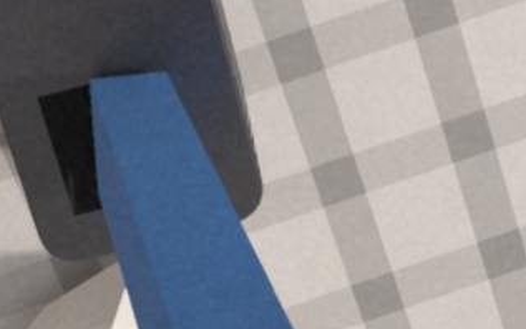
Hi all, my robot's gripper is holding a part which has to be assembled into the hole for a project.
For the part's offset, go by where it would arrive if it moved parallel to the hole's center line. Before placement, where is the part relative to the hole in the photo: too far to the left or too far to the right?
It's too far to the right.
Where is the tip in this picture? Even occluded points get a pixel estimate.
(131, 130)
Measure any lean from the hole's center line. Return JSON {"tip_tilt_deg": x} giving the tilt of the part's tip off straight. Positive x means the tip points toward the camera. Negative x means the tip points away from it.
{"tip_tilt_deg": 3}
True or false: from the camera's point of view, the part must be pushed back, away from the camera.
True
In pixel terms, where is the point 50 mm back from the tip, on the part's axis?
(187, 280)
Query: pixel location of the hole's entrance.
(96, 147)
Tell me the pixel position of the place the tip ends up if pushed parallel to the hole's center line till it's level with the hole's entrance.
(131, 127)
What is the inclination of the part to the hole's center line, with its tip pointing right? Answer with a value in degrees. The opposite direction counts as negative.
-10
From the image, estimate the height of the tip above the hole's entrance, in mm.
1.6 mm
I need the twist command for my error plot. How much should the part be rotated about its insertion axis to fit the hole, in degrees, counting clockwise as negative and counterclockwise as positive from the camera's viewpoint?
12°
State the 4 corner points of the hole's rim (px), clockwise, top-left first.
(36, 97), (118, 76), (153, 196), (74, 216)
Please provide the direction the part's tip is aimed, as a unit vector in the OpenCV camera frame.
[-0.26, -0.38, 0.89]
